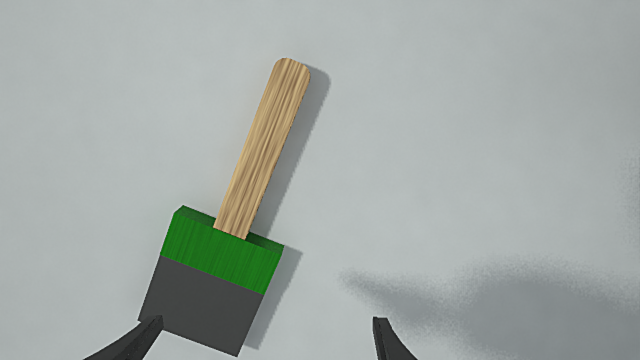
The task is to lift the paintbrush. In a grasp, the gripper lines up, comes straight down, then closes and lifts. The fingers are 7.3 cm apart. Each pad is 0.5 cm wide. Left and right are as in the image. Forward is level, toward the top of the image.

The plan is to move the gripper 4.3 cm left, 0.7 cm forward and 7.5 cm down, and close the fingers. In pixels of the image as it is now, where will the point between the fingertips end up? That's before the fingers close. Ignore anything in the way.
(208, 224)

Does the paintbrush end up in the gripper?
Yes.

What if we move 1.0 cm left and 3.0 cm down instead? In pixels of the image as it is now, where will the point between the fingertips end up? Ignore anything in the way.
(255, 278)

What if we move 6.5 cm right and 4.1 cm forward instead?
(465, 212)

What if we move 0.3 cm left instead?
(257, 321)

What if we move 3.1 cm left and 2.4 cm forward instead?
(172, 257)

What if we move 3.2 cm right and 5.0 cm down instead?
(350, 258)

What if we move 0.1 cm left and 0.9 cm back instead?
(264, 343)
